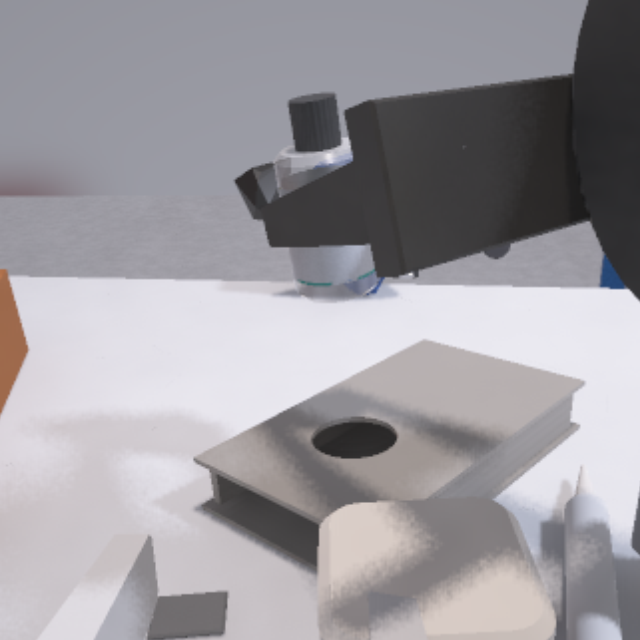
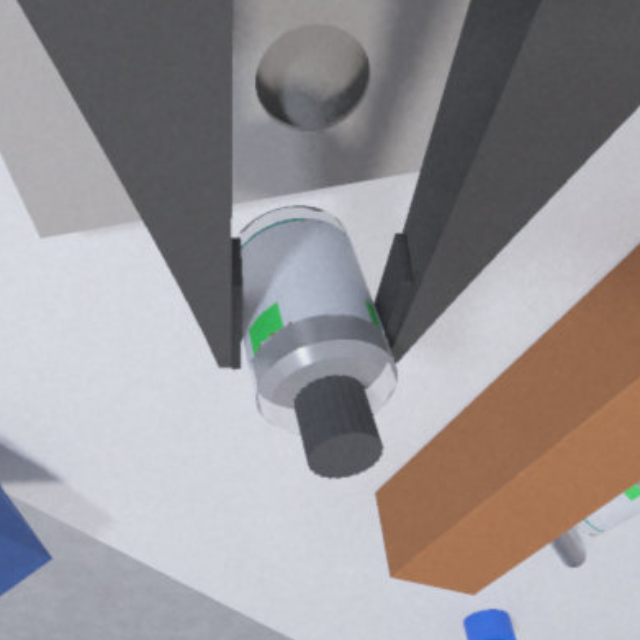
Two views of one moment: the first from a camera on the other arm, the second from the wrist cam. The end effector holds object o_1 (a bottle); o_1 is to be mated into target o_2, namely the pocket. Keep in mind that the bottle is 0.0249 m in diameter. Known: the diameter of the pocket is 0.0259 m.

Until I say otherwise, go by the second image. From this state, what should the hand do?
Tilt the bottle's tail end 5.7 degrees left, pivoting on its leading end. Move the bottle 10.8 mm right and 13.1 mm closer to the camera. Then guide it straight in.
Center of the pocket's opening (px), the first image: (354, 436)
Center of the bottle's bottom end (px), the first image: (338, 288)
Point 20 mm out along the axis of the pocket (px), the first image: (351, 375)
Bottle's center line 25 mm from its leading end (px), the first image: (326, 202)
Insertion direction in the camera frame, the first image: [0.05, 0.87, 0.49]
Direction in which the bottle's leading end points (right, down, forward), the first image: [0.13, 0.83, 0.54]
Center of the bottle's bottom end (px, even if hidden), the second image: (287, 249)
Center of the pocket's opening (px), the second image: (312, 80)
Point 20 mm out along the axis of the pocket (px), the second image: (322, 129)
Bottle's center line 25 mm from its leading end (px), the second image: (312, 337)
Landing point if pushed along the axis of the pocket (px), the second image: (274, 139)
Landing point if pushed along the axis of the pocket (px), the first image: (345, 411)
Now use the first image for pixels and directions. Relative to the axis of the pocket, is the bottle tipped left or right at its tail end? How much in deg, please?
4.8 degrees left
